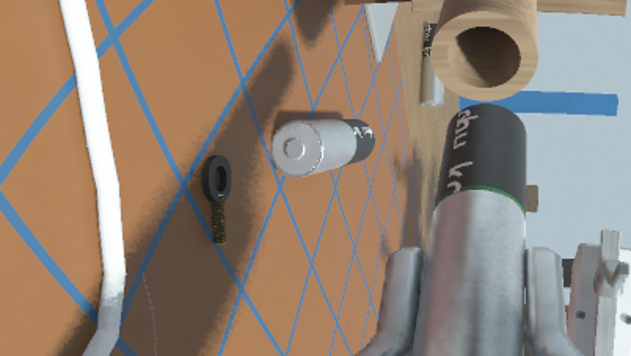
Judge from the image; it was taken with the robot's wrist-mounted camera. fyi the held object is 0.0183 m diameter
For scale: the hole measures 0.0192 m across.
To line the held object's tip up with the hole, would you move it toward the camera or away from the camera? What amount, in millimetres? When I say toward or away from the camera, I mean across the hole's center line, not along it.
toward, 4 mm
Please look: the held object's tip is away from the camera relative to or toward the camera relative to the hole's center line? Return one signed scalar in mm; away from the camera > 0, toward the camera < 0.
4
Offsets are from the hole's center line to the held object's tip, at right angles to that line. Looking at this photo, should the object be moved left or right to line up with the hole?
It should be moved left.
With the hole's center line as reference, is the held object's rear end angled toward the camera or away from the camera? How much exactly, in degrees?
toward, 2°
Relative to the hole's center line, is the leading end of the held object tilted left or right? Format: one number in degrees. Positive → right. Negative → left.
0
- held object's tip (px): x=486, y=135
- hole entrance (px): x=483, y=58
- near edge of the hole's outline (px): x=487, y=26
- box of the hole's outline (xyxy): [447, 26, 520, 87]
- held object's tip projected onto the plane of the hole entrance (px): x=492, y=70
